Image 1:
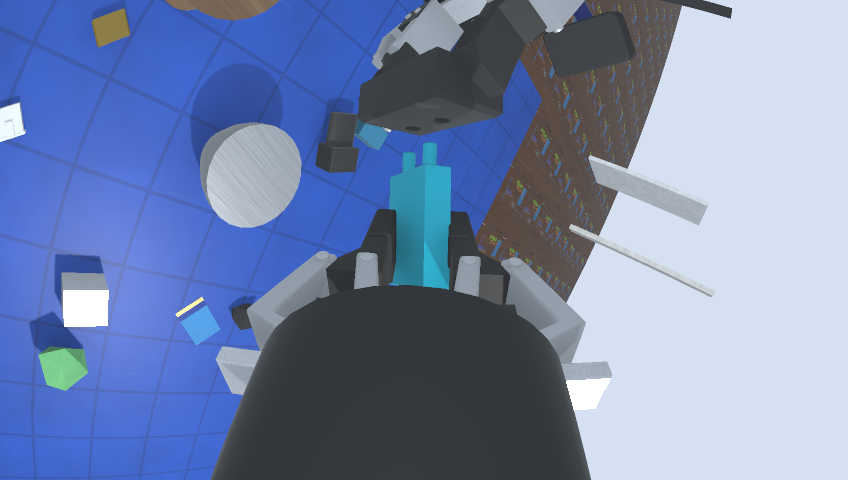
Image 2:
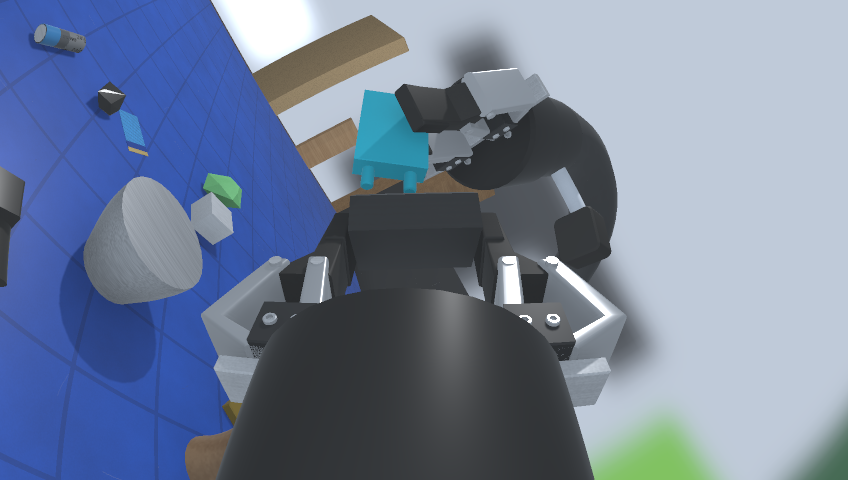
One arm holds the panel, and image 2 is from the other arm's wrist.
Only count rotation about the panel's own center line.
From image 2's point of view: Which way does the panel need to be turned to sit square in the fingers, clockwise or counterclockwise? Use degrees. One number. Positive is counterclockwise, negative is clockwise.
-29
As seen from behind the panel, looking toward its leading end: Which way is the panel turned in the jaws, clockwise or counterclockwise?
clockwise
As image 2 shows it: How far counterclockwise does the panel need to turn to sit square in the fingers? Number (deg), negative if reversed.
-29
